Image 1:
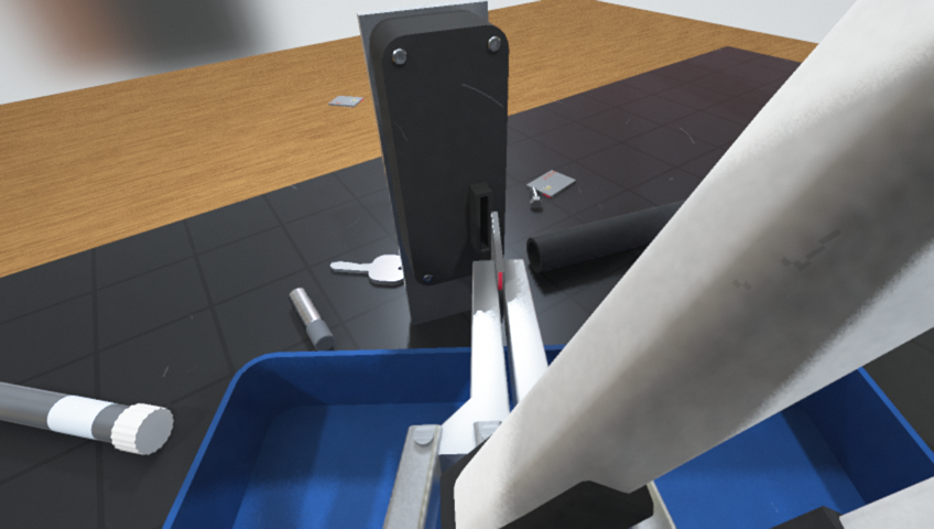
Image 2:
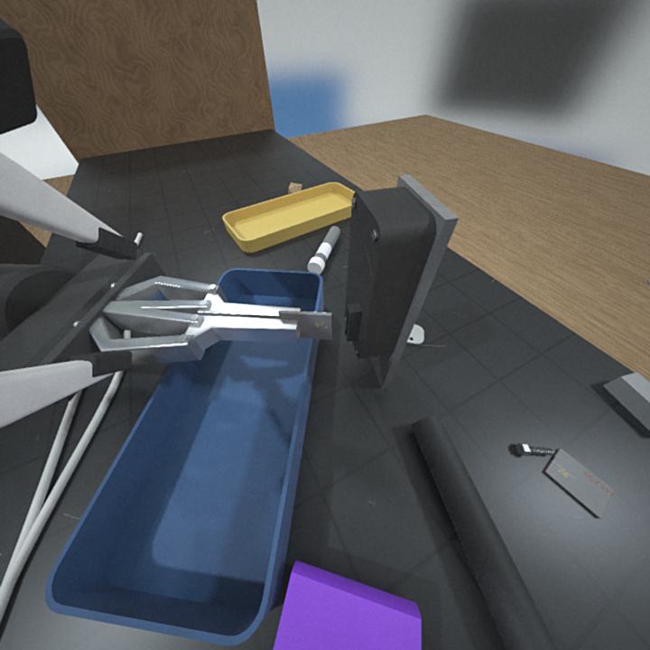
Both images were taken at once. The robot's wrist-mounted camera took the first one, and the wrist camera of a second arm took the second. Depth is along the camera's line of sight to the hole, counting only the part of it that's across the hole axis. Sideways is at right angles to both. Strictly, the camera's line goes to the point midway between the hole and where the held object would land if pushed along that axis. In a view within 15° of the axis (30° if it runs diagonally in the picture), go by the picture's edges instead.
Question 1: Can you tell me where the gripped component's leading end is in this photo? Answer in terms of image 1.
(494, 237)

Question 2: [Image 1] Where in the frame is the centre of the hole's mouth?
(484, 224)

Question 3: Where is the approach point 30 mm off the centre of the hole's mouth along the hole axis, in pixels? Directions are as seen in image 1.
(515, 272)

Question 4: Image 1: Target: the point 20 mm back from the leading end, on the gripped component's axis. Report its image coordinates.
(497, 273)

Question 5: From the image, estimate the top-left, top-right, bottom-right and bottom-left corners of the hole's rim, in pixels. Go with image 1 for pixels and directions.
(480, 198), (488, 196), (488, 248), (481, 250)

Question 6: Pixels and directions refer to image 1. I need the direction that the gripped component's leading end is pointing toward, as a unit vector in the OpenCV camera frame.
[-0.02, -0.66, 0.75]

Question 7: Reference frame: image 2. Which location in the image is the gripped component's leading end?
(332, 327)

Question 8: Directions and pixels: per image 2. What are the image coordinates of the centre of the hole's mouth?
(347, 324)

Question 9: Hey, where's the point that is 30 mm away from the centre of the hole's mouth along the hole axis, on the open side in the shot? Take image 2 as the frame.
(299, 333)

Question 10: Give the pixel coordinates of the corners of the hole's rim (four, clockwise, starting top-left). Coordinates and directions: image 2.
(347, 308), (348, 312), (346, 338), (345, 334)

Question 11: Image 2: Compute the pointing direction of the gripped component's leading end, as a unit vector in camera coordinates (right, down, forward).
[0.99, 0.05, -0.09]

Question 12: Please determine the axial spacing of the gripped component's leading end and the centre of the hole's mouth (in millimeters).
9.8

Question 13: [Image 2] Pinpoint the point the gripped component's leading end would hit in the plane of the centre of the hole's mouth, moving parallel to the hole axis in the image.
(347, 324)

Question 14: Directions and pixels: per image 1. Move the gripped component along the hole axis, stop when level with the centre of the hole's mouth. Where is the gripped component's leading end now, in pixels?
(485, 223)

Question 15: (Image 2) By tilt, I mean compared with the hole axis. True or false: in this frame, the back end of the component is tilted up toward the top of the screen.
True

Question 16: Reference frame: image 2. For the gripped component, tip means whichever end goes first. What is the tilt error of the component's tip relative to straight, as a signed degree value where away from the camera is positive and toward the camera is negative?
-11.6°
